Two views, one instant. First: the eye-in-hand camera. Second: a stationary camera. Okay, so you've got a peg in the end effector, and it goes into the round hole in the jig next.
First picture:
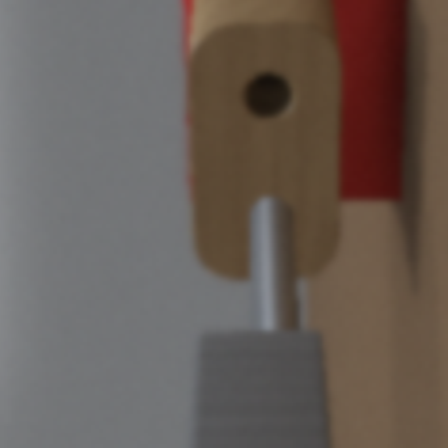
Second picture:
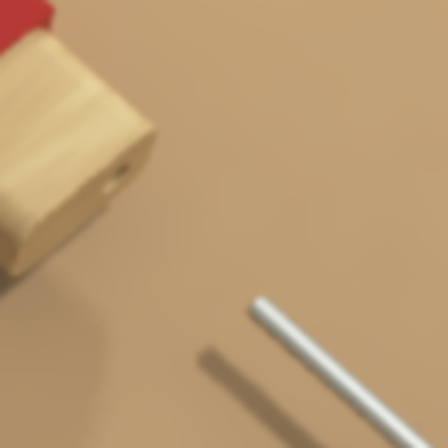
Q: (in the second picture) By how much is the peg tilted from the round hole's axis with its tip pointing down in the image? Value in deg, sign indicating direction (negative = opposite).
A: 0
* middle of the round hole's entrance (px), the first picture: (268, 96)
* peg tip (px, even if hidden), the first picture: (272, 214)
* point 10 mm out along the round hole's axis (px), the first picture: (269, 125)
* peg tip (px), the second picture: (253, 303)
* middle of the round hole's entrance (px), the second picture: (116, 177)
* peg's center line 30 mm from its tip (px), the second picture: (378, 415)
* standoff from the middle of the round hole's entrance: 34.8 mm
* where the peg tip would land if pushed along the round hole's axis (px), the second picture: (115, 179)
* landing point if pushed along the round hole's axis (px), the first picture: (268, 99)
